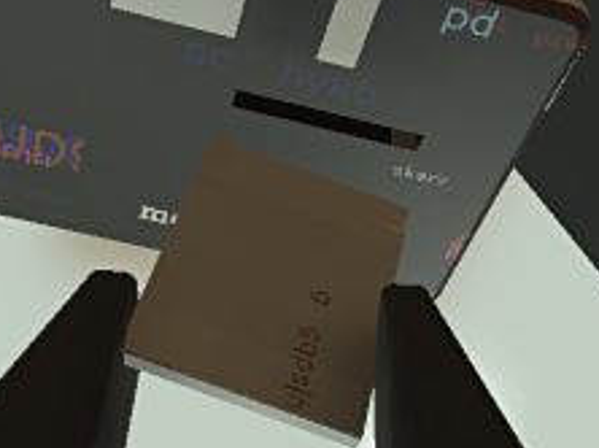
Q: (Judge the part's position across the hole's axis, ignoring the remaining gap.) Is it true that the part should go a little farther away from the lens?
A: Yes
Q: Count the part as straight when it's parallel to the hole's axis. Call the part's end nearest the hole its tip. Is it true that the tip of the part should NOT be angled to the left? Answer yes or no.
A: no
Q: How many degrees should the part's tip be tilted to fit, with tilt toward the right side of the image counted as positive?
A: -9°
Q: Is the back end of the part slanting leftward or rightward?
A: It slants leftward.
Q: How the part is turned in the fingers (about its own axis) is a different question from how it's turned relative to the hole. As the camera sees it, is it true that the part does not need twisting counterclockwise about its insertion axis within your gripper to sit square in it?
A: No
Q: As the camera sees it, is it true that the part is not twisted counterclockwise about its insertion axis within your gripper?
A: Yes
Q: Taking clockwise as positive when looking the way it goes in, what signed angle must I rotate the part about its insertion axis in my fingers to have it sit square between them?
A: -15°
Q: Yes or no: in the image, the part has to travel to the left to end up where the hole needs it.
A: No
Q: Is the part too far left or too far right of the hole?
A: left
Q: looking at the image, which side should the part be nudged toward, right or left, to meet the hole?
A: right
